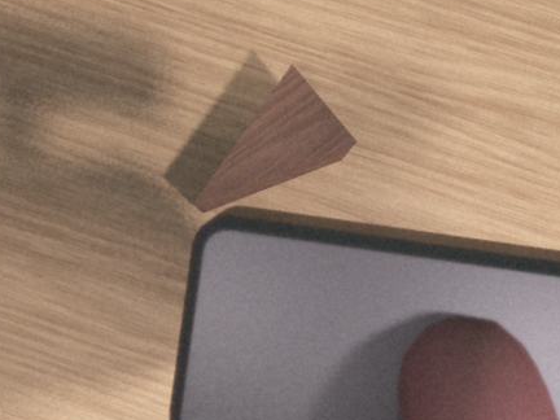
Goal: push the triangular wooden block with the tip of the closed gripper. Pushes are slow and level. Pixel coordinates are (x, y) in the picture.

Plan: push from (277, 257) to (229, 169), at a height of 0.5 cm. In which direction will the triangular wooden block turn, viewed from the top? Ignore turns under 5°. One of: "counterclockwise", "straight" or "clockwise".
clockwise
